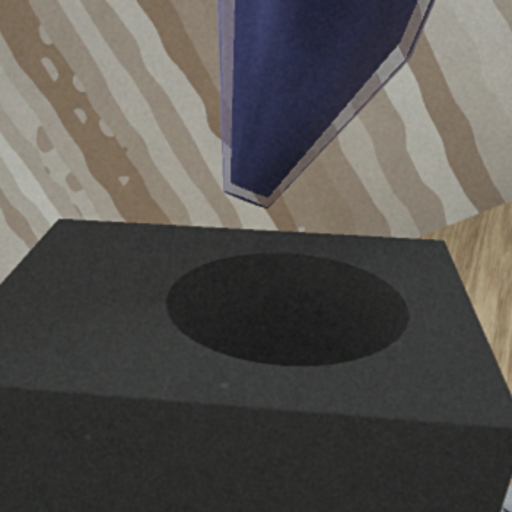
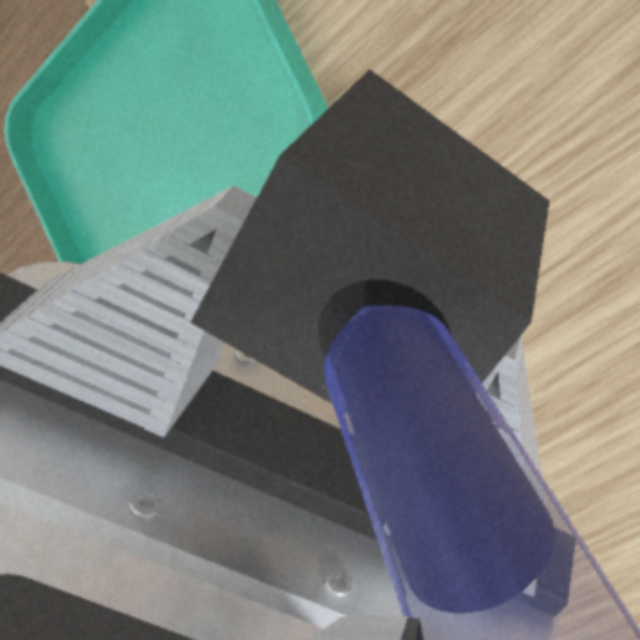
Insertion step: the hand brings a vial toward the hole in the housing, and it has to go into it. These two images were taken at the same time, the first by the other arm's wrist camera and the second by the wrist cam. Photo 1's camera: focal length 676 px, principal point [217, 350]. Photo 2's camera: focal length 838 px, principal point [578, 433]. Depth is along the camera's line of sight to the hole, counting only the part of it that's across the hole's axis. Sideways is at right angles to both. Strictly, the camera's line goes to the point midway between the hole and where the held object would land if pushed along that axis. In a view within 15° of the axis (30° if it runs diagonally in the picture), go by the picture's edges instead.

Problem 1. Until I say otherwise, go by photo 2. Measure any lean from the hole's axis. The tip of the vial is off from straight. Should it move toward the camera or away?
toward

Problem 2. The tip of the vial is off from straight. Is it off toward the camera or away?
away

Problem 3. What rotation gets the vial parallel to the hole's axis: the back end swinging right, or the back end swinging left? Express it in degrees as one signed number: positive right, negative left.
-20.2

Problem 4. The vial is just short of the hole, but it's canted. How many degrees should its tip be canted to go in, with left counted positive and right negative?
-20.2°

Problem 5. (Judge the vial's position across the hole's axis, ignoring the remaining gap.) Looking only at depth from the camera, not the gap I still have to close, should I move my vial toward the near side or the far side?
Toward the far side.
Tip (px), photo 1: [245, 199]
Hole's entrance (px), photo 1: [286, 301]
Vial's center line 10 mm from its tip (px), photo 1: [294, 72]
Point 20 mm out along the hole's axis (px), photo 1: [307, 10]
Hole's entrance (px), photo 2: [386, 341]
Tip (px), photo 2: [369, 320]
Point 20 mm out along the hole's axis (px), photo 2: [349, 423]
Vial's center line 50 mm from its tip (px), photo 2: [490, 569]
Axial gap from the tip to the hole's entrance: 0.6 cm
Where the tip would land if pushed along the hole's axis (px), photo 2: [380, 298]
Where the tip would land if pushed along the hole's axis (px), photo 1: [243, 269]

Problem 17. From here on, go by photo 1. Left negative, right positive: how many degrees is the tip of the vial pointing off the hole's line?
-18.6°

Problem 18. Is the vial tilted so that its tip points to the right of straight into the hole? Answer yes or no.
no
